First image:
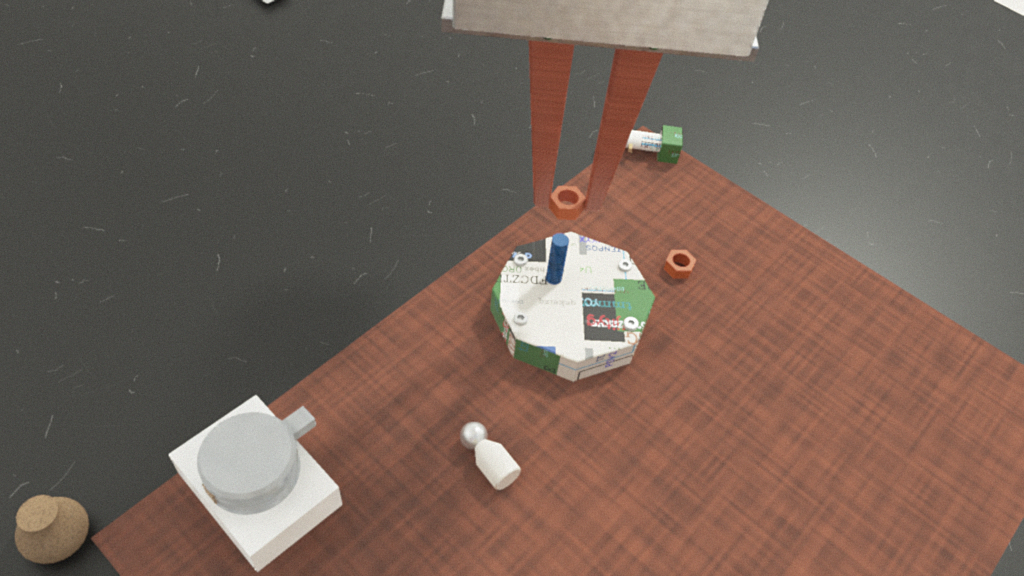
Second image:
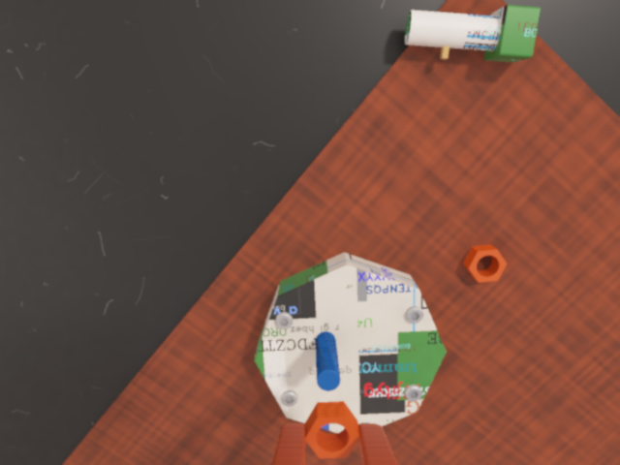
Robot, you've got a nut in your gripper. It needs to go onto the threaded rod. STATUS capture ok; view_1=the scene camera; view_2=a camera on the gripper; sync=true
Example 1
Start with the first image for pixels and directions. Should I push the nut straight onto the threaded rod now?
Yes. It's lined up and straight, so slide it straight on.
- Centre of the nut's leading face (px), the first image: (566, 208)
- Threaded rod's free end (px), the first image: (560, 239)
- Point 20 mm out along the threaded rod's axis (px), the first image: (566, 207)
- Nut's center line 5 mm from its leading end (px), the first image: (567, 200)
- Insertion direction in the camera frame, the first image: [-0.07, 0.62, 0.79]
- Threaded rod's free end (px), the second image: (328, 381)
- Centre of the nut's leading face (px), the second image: (331, 420)
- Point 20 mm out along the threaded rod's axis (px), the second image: (331, 422)
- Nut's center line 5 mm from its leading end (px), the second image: (332, 433)
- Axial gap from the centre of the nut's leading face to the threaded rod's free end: 19.3 mm
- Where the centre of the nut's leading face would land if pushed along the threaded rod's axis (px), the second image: (328, 381)
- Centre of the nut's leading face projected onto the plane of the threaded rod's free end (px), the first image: (560, 239)
